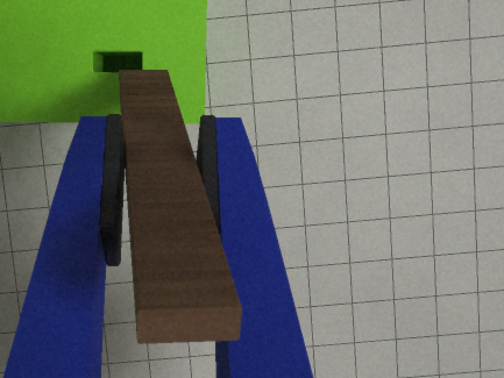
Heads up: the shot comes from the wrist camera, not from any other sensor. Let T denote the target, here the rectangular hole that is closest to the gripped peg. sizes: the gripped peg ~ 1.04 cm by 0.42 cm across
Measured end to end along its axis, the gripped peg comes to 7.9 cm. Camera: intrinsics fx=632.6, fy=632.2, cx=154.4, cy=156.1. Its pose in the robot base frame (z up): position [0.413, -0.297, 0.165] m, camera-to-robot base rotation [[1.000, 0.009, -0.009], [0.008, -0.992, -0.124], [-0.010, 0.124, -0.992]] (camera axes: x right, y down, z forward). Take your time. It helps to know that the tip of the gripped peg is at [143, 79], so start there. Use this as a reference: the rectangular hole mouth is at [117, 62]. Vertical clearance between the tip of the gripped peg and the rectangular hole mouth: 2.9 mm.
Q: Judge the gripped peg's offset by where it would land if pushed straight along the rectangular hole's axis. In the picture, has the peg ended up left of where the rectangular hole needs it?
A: No

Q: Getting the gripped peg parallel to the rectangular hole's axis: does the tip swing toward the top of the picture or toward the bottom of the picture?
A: Down

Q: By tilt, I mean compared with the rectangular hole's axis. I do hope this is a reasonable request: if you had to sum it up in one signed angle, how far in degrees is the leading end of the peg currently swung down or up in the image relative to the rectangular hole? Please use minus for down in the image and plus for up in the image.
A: +18°

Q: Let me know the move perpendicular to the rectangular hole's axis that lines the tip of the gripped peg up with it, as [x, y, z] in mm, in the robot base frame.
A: [-5.7, 3.6, 0.0]

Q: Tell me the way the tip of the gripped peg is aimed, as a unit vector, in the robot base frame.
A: [-0.09, 0.31, -0.95]

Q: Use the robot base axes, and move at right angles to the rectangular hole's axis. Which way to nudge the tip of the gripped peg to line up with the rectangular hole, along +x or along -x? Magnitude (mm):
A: -x, 5.7 mm

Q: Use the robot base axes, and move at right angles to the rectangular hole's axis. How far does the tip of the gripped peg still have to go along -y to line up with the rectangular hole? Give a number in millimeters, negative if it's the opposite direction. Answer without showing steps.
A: -3.6

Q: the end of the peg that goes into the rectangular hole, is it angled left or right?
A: left

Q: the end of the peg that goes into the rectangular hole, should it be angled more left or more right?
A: right

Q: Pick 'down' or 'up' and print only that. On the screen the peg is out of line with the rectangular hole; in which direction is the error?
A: down

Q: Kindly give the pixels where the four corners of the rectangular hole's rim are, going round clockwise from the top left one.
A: [92, 51], [141, 51], [141, 72], [93, 72]

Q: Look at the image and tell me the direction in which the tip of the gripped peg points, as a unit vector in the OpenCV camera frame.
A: [-0.07, -0.42, 0.90]

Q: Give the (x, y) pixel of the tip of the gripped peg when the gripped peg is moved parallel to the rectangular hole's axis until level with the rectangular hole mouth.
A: [143, 79]
